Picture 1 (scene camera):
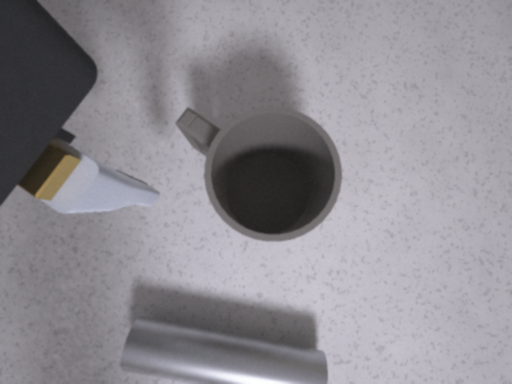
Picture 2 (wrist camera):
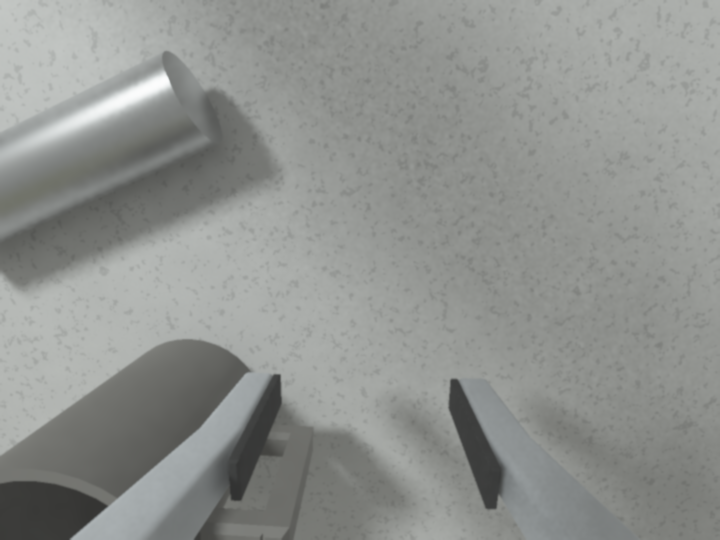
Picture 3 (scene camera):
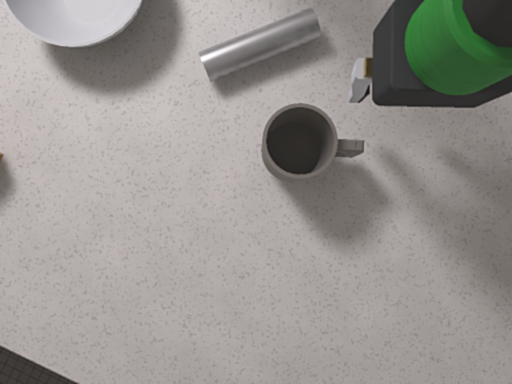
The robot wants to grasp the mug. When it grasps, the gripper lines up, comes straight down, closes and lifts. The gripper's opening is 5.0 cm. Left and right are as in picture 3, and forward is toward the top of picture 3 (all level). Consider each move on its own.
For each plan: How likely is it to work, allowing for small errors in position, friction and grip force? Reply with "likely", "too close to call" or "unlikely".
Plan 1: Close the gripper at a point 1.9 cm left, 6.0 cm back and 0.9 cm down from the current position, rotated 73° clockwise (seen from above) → unlikely
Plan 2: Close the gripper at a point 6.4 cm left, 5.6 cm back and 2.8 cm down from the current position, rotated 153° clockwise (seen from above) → unlikely
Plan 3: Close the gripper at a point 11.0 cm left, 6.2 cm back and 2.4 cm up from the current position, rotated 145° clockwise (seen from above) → unlikely
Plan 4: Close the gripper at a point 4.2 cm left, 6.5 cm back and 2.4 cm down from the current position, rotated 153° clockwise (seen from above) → unlikely
